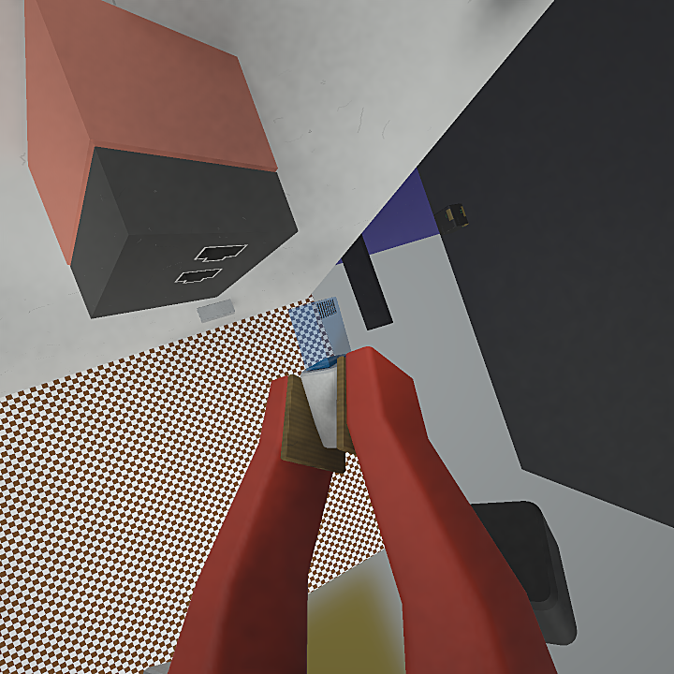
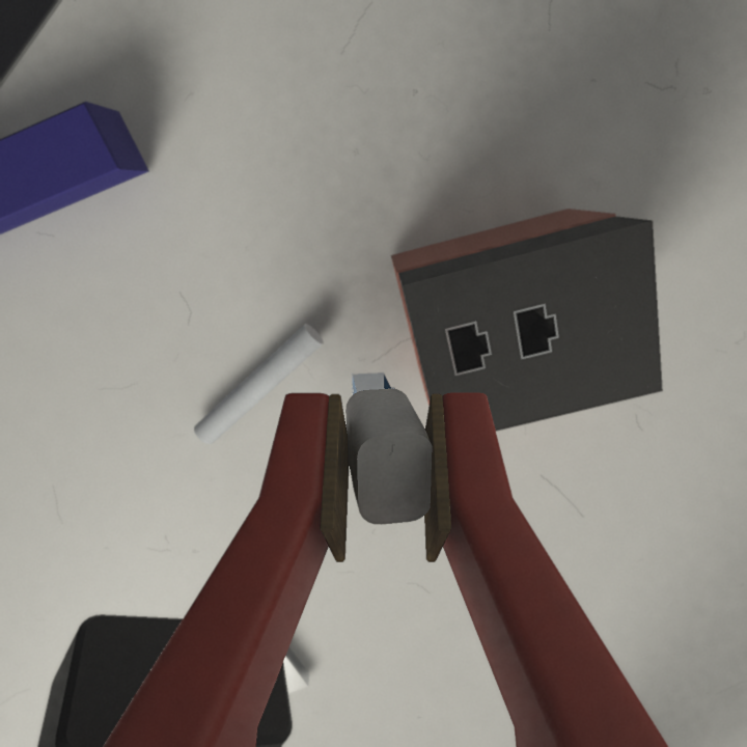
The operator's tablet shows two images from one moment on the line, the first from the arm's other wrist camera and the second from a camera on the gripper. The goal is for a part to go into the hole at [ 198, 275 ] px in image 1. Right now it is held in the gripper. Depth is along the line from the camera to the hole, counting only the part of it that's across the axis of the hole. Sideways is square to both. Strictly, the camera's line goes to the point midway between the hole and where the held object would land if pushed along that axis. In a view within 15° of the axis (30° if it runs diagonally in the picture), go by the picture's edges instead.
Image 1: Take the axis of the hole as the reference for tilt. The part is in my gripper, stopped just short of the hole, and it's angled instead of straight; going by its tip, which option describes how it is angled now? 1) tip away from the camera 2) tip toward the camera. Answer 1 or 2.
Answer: 2
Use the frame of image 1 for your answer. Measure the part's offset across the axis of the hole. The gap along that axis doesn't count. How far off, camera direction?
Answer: 33.8 mm too close to the camera.
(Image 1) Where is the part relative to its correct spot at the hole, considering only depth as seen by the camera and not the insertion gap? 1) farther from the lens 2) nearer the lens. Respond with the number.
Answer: 2
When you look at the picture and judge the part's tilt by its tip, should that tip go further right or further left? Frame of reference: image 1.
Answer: The tip should go further left.
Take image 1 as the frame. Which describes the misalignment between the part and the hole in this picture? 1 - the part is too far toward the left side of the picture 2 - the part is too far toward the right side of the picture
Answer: 2
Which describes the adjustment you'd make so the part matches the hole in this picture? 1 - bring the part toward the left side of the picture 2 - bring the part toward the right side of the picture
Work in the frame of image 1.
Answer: 1
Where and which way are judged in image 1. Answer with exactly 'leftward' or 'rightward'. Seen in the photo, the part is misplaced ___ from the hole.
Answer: rightward
